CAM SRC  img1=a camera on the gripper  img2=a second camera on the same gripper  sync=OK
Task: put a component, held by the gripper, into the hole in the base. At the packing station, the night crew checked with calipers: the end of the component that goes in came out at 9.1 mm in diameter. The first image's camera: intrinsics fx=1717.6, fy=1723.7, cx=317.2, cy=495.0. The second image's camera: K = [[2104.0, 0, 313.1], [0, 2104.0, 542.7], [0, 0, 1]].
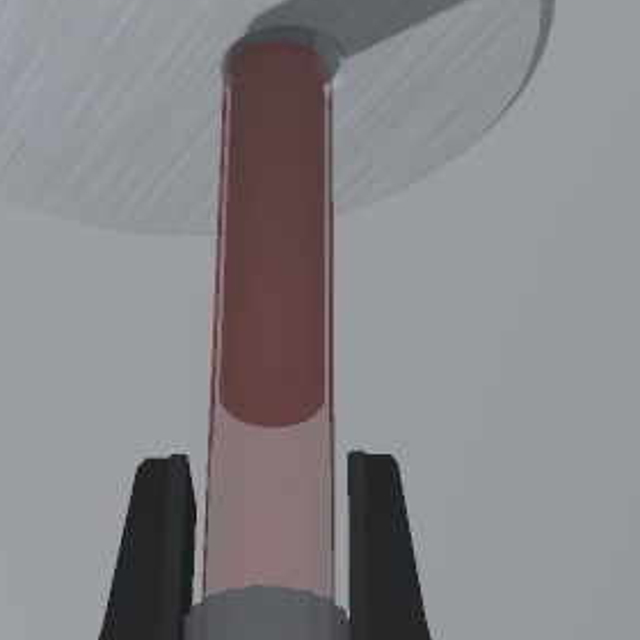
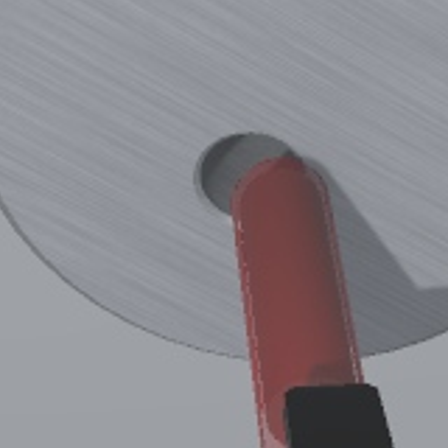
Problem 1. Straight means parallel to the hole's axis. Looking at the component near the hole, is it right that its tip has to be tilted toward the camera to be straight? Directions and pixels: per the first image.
Yes
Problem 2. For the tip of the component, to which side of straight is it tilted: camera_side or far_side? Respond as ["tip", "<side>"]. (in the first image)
["tip", "far_side"]
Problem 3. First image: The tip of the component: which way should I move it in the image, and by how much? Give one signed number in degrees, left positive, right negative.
3°
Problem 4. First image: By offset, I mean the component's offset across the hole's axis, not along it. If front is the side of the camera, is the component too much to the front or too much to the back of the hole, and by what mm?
Too much to the front, 2.8 mm.
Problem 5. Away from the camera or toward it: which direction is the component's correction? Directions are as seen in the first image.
Away from the camera.
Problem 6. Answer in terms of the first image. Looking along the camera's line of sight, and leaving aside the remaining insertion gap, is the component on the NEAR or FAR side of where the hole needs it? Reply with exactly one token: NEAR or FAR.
NEAR
